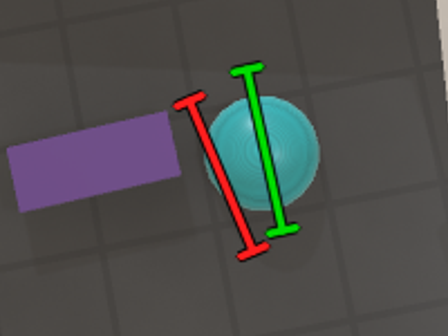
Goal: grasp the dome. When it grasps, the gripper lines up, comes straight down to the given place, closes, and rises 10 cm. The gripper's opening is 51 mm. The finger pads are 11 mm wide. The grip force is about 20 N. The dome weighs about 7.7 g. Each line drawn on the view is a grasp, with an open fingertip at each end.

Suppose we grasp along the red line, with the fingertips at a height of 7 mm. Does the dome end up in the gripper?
No
